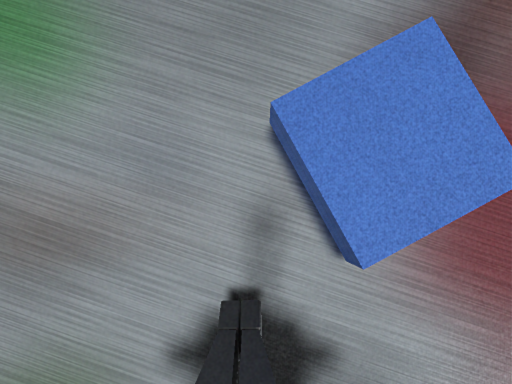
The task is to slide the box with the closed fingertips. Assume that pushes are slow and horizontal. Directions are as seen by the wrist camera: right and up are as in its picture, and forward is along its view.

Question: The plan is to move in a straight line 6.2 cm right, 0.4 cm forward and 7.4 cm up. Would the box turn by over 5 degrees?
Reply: No.

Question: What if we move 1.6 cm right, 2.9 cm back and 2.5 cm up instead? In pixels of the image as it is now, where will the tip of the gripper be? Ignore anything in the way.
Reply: [286, 269]
